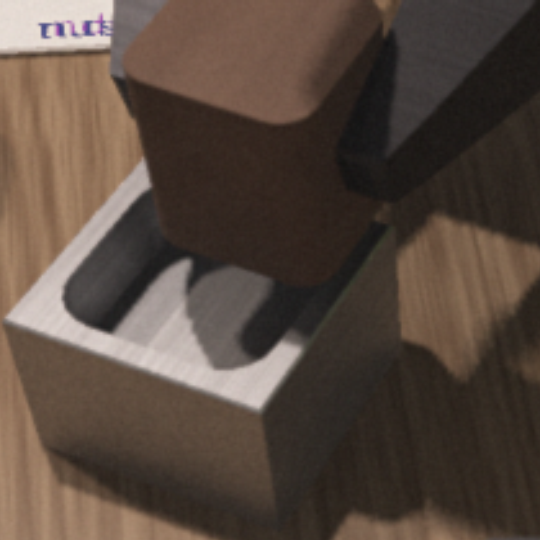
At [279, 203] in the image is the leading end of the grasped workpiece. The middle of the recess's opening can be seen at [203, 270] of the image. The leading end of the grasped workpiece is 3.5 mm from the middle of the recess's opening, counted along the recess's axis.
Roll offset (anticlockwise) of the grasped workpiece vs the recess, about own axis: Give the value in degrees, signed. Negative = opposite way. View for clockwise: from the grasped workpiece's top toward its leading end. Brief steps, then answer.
Across its leading end, its midline runs from [195, 175] to [365, 231]
Matched to the recess, that would run from [195, 175] to [365, 231]
So it's rolled about 0°
Answer: 0
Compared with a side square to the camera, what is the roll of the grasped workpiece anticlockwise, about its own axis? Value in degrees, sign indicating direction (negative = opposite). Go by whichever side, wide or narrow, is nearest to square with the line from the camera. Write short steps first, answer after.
Across its leading end, its midline runs from [195, 175] to [365, 231]
Square to the camera, that would run from [183, 214] to [374, 192]
So it's rolled about 34° clockwise
Answer: -34
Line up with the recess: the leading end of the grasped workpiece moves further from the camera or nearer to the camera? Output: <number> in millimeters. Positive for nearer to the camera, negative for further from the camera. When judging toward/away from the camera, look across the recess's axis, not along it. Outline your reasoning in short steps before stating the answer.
Leading end at [279, 203], recess at [203, 270]
Gap along the axis ≈ 3.5 mm
Pushed straight in, it lands at [282, 222]
Its miss has a component of 39.0 px further from the camera
Scale that way ≈ 5.08 px/mm
Offset = 39.0 / 5.08 = 7.7 mm
Answer: 7.7
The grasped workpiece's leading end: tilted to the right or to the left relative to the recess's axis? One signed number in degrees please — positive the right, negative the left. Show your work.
Leading end at [279, 203]
20 mm back along its center line: [261, 86]
If it were straight, that would be at [264, 83]
The difference has a component of 3.0 px to the left
At about 7.92 px/mm, that's 3.0 / 7.92 = 0.4 mm
Its top leans asin(0.4 / 20) = 1° that way, so its leading end points to the right
Answer: 1
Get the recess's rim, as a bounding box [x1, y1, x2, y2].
[40, 167, 359, 384]
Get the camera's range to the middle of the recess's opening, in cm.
25.0 cm
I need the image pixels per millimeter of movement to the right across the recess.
7.5
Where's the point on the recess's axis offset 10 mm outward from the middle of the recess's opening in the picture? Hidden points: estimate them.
[193, 214]
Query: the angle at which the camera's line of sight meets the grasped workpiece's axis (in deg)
47
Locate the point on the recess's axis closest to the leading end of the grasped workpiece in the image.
[200, 251]
